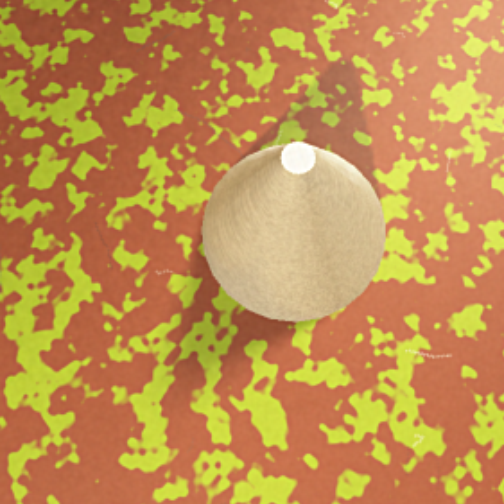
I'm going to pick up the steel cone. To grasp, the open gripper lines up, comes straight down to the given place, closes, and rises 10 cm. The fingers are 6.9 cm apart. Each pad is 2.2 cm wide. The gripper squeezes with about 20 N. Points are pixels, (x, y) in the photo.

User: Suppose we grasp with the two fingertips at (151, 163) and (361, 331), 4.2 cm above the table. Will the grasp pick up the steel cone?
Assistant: No.
